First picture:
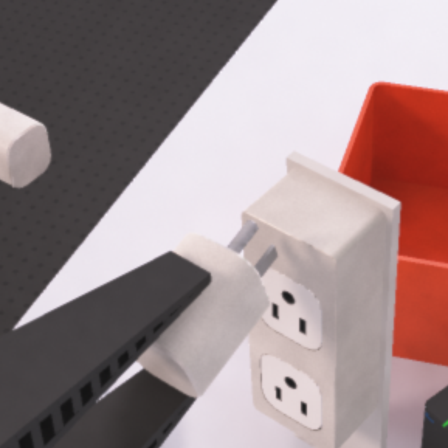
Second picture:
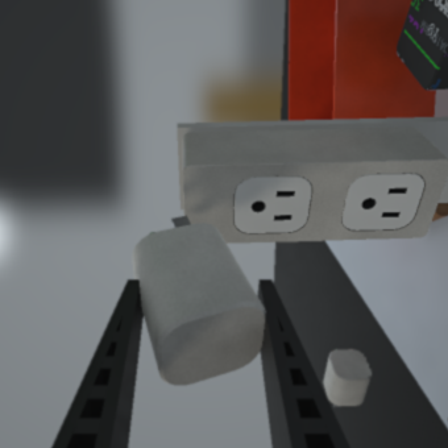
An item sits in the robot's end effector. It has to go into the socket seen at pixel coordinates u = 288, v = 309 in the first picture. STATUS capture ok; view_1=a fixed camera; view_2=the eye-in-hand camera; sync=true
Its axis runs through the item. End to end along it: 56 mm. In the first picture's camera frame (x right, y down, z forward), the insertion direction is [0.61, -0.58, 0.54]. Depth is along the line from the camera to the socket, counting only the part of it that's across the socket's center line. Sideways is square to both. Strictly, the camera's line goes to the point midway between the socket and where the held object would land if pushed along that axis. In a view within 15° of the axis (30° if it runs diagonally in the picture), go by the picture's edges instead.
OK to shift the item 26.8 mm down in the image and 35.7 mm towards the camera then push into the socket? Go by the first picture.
Not yet. That move goes the wrong way. Swing the item's tail end 10 deg up in the image and 13 deg towards the camera, pivoting on its leading end. Move the item 26.8 mm down in the image and 35.7 mm away from the camera. Then push it straight in.
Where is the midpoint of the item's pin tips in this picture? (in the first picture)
[257, 233]
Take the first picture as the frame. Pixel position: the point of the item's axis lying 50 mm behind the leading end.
[168, 348]
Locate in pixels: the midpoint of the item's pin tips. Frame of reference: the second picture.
[167, 232]
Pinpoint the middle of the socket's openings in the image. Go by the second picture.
[272, 206]
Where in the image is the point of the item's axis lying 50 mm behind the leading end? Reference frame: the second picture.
[208, 331]
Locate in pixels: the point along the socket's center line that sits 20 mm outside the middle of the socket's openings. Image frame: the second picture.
[281, 237]
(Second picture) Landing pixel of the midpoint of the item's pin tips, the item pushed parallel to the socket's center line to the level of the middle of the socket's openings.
[168, 214]
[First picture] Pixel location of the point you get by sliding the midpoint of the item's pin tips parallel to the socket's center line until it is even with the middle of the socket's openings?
[278, 214]
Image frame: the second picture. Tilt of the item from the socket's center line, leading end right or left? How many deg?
left, 17 deg
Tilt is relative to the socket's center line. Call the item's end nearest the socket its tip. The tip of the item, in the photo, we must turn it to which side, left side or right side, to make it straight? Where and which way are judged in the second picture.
right
